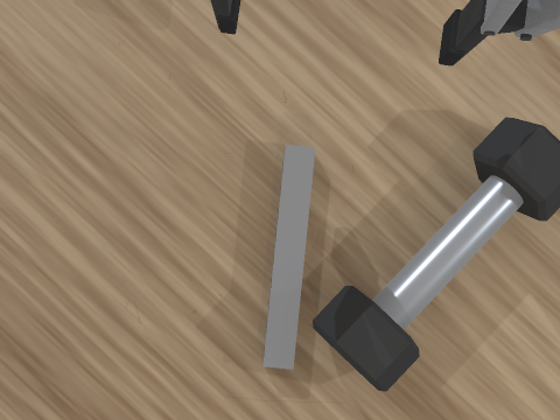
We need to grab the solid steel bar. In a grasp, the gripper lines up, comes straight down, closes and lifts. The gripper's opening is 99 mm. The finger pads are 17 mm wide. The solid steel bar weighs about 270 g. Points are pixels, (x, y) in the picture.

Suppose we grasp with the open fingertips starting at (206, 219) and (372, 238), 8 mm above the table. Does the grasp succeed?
Yes
